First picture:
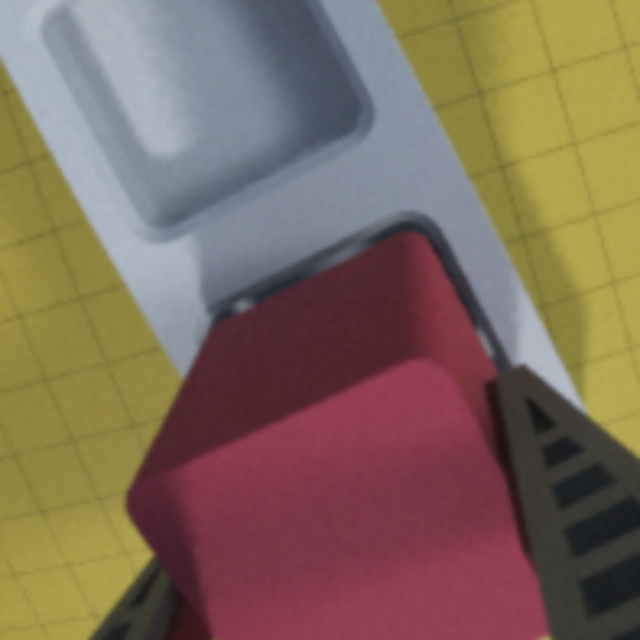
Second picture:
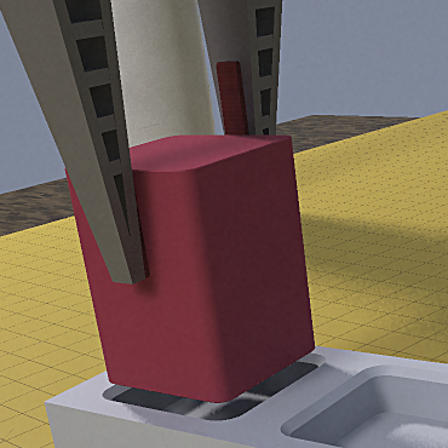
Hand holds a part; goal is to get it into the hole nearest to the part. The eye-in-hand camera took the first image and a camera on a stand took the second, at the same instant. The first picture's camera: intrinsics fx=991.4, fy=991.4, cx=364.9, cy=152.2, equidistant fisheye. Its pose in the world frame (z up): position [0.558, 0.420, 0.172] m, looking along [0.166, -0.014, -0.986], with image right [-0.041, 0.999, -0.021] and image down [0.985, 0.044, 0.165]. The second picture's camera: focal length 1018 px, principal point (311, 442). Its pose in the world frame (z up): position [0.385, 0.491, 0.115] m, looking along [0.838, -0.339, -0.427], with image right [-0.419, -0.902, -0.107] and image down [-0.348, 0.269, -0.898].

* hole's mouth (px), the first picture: (364, 376)
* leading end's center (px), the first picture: (364, 384)
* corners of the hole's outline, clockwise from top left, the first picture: (197, 325), (419, 214), (528, 422), (316, 519)
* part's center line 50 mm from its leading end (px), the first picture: (355, 550)
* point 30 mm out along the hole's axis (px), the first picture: (360, 459)
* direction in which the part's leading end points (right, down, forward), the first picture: [0.02, -0.17, 0.99]
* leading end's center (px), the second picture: (213, 364)
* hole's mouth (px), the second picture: (215, 376)
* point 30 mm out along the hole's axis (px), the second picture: (197, 263)
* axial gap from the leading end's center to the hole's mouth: 3.3 mm
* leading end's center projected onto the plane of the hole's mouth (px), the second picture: (215, 376)
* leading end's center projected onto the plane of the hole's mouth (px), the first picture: (365, 376)
